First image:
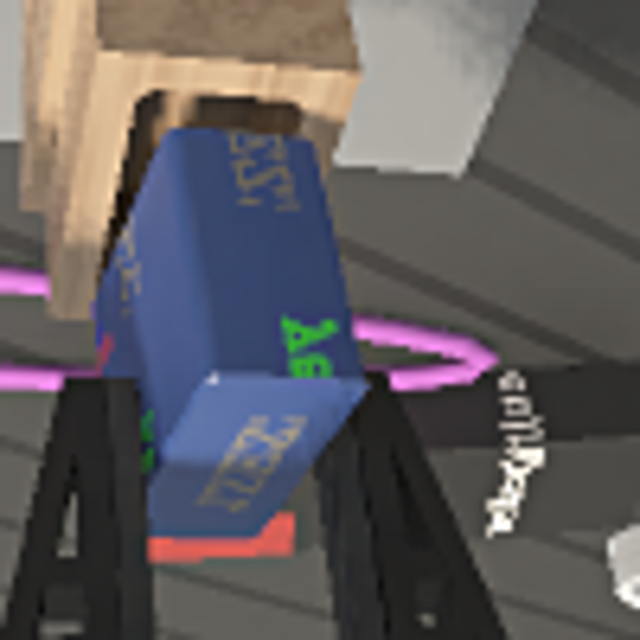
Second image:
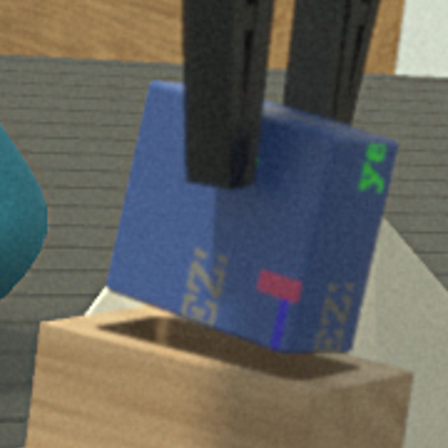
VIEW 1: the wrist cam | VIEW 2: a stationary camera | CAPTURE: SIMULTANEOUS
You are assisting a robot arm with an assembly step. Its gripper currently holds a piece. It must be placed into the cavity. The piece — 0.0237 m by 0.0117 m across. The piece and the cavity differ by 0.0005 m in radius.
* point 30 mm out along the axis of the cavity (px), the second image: (266, 45)

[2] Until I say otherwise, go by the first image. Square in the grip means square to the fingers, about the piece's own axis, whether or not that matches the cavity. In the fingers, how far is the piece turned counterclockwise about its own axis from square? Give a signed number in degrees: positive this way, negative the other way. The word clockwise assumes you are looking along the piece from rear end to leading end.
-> -11

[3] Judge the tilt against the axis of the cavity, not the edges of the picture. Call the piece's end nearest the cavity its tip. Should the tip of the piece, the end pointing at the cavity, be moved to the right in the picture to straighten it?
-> Yes
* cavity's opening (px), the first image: (194, 205)
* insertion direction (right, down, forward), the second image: [-0.13, 0.97, 0.19]
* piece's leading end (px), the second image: (227, 321)
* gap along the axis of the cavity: 3 mm
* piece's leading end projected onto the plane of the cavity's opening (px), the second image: (224, 346)
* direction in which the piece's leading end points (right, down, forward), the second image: [-0.22, 0.96, 0.15]
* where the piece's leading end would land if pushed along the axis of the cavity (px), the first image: (195, 201)

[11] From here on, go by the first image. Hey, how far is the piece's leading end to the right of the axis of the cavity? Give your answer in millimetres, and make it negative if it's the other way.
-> 0
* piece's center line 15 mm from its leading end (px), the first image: (223, 392)

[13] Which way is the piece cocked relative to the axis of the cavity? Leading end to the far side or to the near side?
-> near side
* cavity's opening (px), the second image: (227, 347)
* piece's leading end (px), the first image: (197, 226)
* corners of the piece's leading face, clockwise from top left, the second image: (99, 288), (174, 289), (356, 354), (284, 355)

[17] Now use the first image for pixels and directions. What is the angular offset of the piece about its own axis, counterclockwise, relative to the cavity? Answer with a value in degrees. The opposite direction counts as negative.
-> -6

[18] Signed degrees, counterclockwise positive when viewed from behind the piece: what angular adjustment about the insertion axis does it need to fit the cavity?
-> +6
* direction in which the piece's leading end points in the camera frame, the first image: [-0.04, -0.83, 0.55]
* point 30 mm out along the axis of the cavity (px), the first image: (221, 539)
